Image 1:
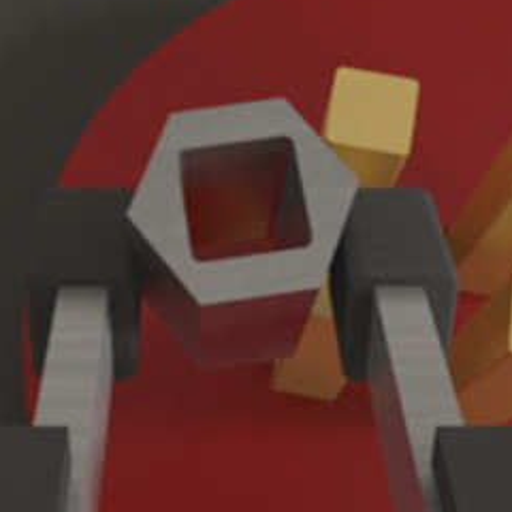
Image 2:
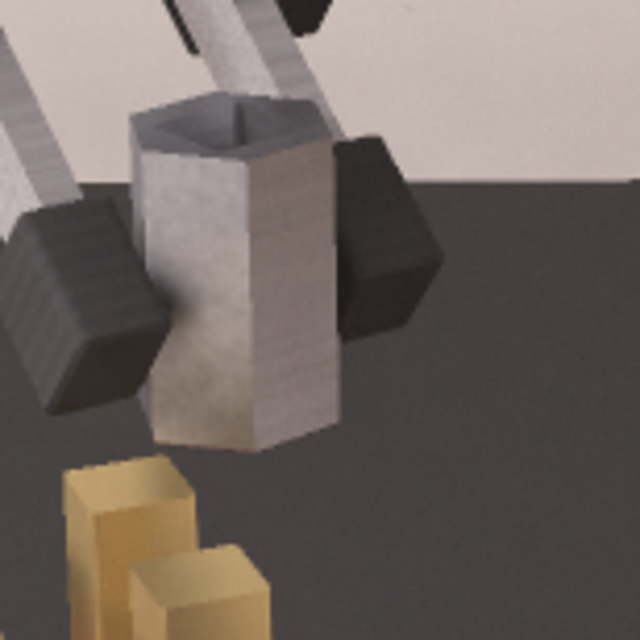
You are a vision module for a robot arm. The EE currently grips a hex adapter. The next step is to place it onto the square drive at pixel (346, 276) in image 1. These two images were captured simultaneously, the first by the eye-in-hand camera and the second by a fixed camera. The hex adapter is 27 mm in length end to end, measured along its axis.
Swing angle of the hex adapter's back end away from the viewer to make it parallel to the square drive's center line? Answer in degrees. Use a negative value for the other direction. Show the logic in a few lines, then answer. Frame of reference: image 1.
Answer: Lower end at (234, 286)
20 mm back along its center line: (240, 226)
If it were straight, that would be at (240, 226)
The difference has a component of 0.0 px away from the viewer
At about 10.86 px/mm, that's 0.0 / 10.86 = 0.0 mm
Its back end leans asin(0.0 / 20) = 0° that way
Answer: 0

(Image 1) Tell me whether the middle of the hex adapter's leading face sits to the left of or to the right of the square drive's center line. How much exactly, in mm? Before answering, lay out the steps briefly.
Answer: Lower end at (234, 286), square drive at (346, 276)
Gap along the axis ≈ 3.0 mm
Pushed straight on, it lands at (233, 294)
Its miss has a component of 104.3 px to the left
Scale that way ≈ 9.36 px/mm
Offset = 104.3 / 9.36 = 11.1 mm
Answer: 11.1 mm left

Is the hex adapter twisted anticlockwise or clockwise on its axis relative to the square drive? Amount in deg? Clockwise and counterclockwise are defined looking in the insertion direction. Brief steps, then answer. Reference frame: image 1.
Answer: Across its lower end, its midline runs from (148, 299) to (318, 274)
Matched to the square drive, that would run from (150, 270) to (319, 303)
So it's rolled about 20° anticlockwise
Answer: 20° anticlockwise

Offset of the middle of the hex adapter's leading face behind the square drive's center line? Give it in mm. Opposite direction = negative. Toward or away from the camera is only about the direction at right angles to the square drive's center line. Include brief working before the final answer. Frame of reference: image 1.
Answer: Image 1: lower end at (234, 286), square drive at (346, 276)
Image 2: lower end at (239, 412), square drive at (129, 483)
Let g be the gap along the axis, d the offset away from image 1's camera, and s the offset to the right in image 1
s ≈ -11.1 mm
In image 1 it looks -5.9 mm out along the axis: 0.3 g + 0.94 d + 0.15 s = -5.9
In image 2 it looks 5.8 mm out along the axis: 0.91 g - 0.41 d - 0.07 s = 5.8
Solving: g = 3.1 mm, d = -5.5 mm
Answer: -5.5

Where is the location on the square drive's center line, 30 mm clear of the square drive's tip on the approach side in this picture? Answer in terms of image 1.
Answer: (392, 176)

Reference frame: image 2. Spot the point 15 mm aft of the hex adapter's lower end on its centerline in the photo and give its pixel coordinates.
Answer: (234, 256)

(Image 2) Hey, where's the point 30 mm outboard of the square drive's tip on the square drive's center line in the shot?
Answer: (115, 162)

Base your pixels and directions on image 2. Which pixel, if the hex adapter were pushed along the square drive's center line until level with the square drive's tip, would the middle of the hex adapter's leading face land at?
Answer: (240, 443)

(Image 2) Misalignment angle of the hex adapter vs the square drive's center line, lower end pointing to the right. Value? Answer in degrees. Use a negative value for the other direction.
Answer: 0

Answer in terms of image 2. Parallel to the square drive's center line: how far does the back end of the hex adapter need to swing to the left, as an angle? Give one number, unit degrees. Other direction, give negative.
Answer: 0
